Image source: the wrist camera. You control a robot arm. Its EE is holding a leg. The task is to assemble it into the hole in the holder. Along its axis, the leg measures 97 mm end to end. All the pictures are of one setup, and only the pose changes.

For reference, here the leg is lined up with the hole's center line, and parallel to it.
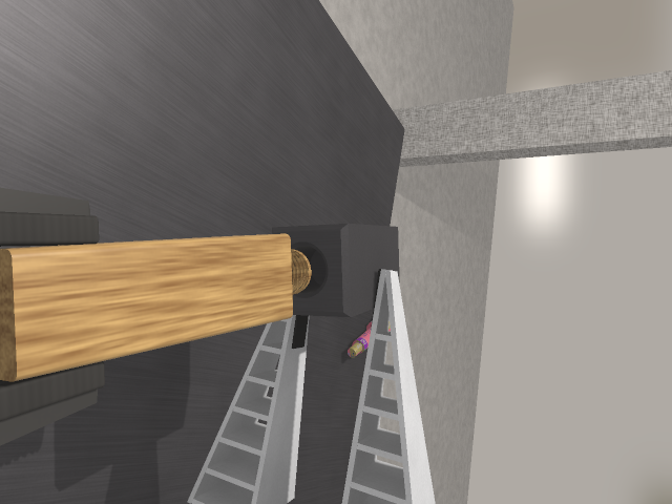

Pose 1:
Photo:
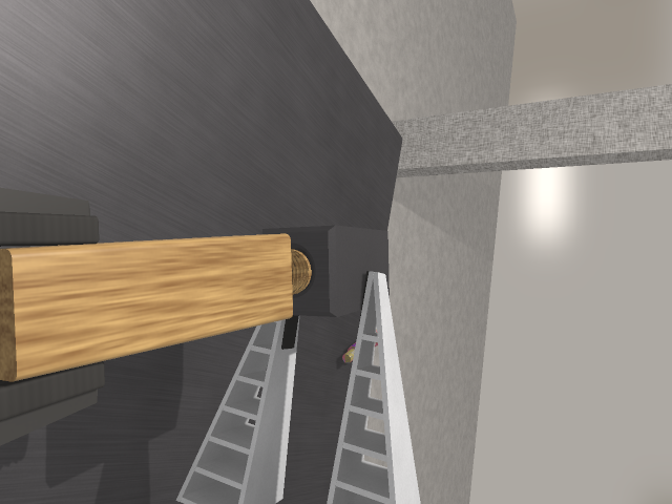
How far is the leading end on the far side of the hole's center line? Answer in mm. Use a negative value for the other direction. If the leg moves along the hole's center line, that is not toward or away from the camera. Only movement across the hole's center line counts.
-5.9
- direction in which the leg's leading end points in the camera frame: [0.42, -0.03, 0.91]

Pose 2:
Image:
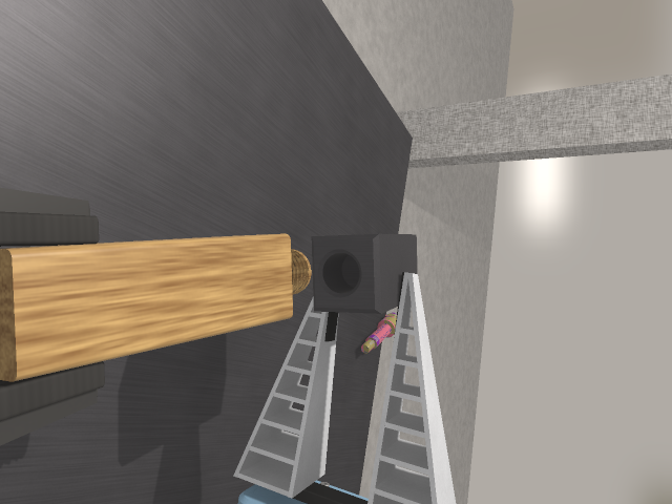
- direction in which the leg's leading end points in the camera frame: [0.42, -0.03, 0.91]

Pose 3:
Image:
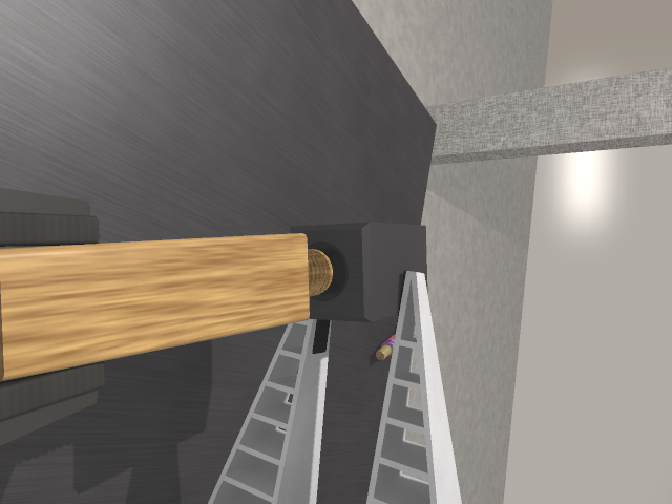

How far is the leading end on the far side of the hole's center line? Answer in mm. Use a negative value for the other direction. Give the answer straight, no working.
1.8
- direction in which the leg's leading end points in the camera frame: [0.52, -0.03, 0.85]

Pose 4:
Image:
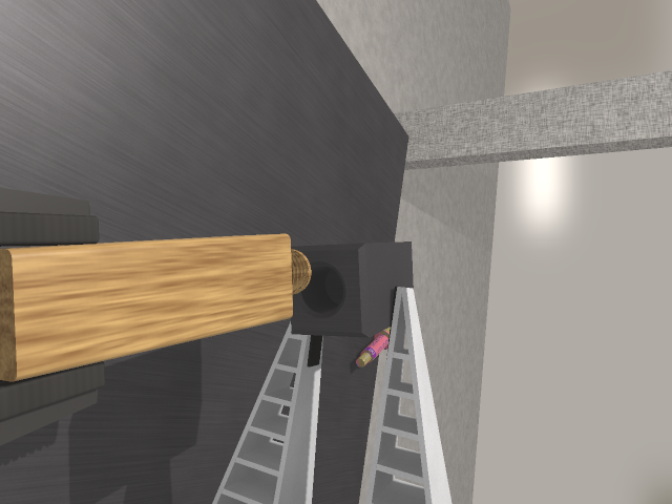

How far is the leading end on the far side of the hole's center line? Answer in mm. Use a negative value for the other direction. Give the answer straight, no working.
4.8
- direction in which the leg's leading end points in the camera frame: [0.42, -0.03, 0.91]

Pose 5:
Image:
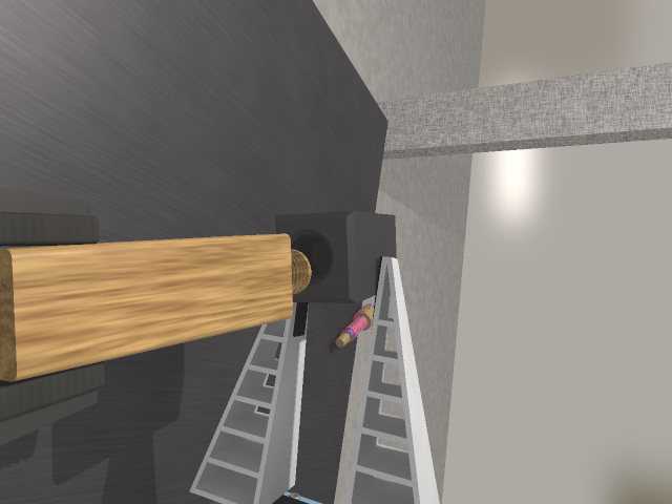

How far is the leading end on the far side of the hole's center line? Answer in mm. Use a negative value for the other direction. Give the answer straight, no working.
2.2
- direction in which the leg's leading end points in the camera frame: [0.42, -0.03, 0.91]
